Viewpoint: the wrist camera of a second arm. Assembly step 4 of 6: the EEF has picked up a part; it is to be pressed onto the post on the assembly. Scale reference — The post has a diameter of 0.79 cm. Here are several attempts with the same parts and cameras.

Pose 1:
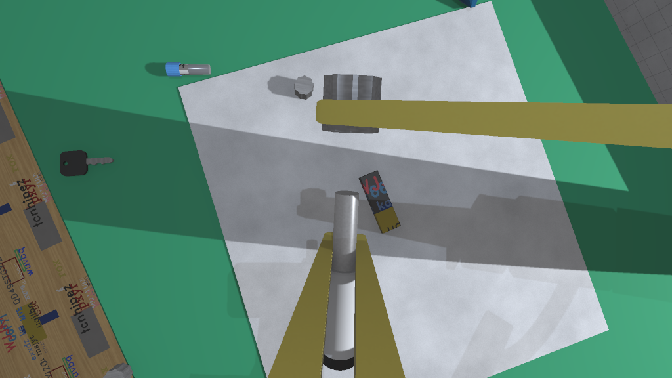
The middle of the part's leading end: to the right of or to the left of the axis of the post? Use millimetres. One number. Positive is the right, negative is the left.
0
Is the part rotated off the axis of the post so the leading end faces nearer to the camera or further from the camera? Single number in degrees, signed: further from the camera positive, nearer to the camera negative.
0
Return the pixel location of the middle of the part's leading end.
(350, 131)
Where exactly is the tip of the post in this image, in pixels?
(347, 192)
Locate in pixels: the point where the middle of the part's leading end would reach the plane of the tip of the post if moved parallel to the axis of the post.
(347, 192)

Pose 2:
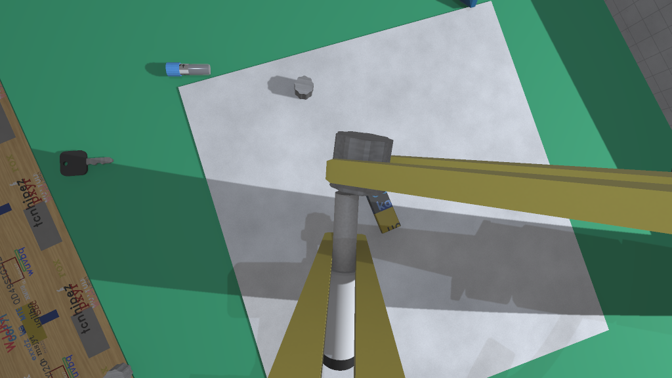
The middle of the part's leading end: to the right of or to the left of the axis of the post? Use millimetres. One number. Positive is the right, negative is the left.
3
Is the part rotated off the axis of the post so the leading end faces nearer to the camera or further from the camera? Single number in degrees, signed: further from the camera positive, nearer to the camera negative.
5
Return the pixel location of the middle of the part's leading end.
(357, 188)
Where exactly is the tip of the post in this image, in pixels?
(347, 192)
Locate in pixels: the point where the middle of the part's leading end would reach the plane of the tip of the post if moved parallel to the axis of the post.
(356, 194)

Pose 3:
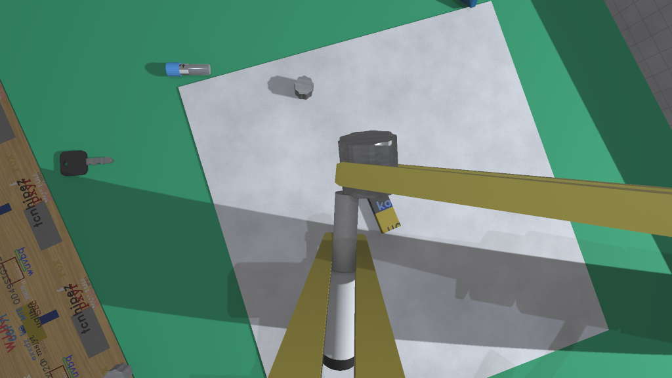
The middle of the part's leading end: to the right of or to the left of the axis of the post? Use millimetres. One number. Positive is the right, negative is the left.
8
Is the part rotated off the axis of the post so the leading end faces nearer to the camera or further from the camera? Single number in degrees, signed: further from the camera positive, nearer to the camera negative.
11
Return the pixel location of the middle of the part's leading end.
(370, 188)
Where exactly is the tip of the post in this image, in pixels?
(347, 192)
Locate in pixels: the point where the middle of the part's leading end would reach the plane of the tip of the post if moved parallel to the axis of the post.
(370, 195)

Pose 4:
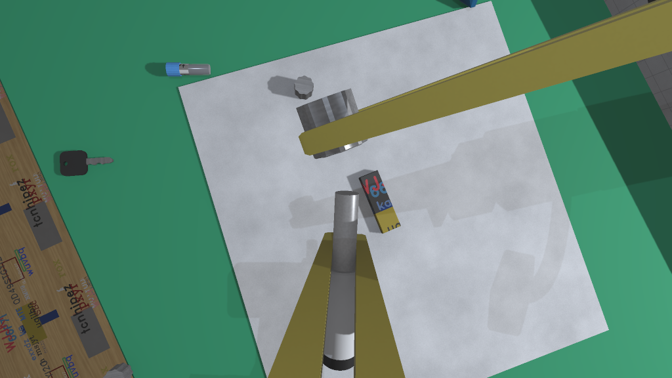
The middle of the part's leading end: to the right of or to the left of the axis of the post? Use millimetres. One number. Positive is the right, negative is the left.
-3
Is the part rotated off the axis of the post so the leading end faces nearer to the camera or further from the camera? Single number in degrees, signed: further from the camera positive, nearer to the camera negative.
2
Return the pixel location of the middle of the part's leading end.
(341, 149)
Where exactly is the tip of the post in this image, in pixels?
(347, 192)
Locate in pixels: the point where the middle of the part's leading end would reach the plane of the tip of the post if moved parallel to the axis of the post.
(339, 193)

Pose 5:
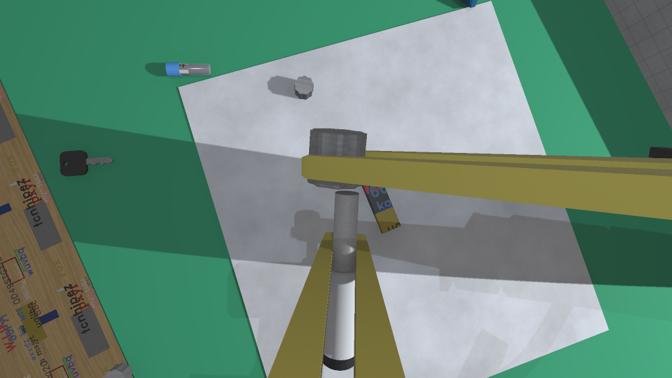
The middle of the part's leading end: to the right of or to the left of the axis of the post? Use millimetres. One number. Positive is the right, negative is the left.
-4
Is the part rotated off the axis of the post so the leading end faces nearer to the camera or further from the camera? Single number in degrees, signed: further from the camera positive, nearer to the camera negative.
3
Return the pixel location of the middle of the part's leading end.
(334, 183)
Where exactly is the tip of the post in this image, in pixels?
(347, 192)
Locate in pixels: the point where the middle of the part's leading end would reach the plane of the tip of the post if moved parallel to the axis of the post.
(334, 191)

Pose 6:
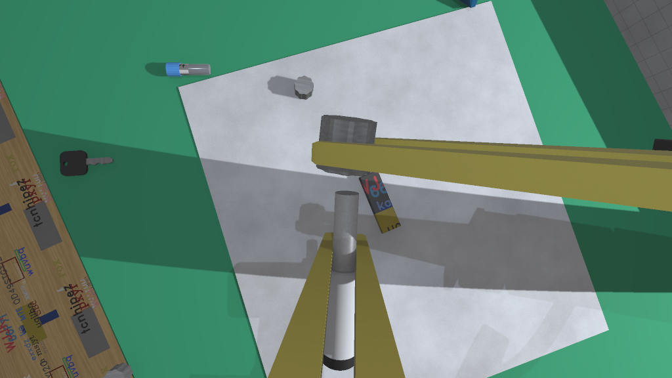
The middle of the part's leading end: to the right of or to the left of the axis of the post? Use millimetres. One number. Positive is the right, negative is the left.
-2
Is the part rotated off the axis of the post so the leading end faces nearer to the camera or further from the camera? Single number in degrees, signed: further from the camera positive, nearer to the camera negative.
4
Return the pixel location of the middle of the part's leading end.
(343, 169)
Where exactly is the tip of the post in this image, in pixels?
(347, 192)
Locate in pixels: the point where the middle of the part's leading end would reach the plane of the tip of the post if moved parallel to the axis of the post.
(342, 190)

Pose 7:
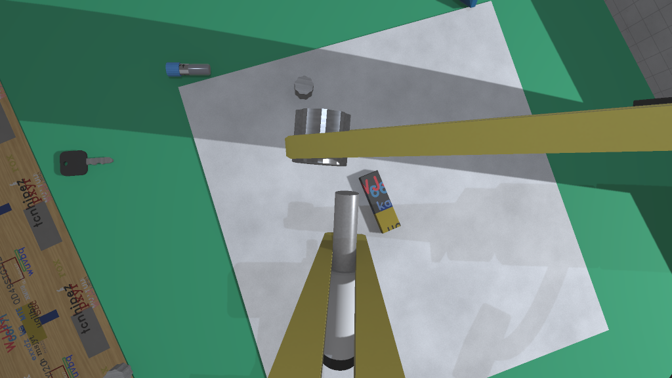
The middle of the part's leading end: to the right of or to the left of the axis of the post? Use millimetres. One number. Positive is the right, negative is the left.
-10
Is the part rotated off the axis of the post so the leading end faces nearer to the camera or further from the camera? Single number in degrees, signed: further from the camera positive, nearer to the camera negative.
-9
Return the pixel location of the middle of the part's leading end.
(319, 164)
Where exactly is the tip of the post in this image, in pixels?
(347, 192)
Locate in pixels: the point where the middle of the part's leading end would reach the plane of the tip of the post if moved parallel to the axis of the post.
(318, 190)

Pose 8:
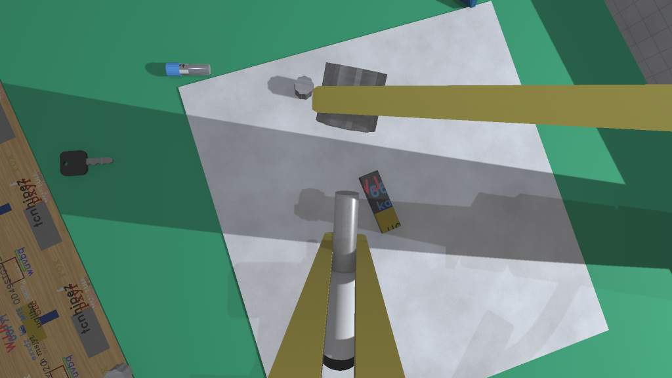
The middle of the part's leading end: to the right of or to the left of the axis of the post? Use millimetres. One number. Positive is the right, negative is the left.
-2
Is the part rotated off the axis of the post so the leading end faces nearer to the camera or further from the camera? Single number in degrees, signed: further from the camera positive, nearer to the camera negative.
5
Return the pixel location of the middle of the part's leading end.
(345, 125)
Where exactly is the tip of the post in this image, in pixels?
(347, 192)
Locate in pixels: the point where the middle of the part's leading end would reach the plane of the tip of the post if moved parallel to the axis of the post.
(342, 197)
